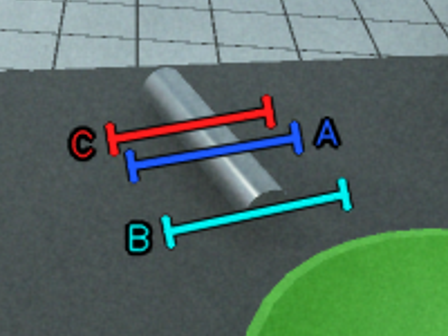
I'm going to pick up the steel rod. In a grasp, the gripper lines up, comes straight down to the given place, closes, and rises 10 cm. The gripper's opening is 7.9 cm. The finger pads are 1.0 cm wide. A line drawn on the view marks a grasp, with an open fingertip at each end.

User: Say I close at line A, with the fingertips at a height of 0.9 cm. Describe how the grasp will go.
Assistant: It's held firmly, and lifts cleanly.
